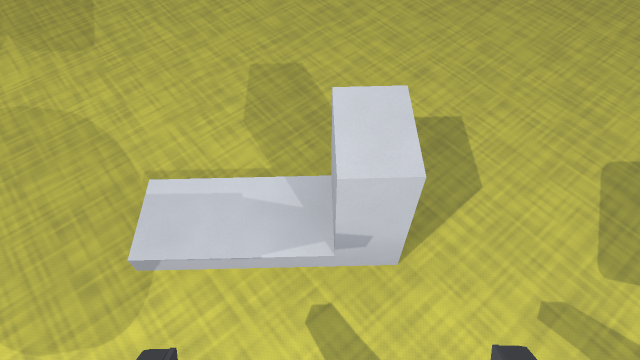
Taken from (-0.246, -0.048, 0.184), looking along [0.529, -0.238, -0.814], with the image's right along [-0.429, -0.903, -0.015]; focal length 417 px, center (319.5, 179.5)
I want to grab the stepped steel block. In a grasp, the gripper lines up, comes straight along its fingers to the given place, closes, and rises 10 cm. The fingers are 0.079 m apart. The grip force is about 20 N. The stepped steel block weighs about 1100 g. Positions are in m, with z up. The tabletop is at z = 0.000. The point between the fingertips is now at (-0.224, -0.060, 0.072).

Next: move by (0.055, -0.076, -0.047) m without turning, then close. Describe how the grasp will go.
A finger hits the stepped steel block on the way in.

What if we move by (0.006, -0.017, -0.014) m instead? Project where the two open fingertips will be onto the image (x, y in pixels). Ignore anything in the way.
(244, 323) and (510, 320)
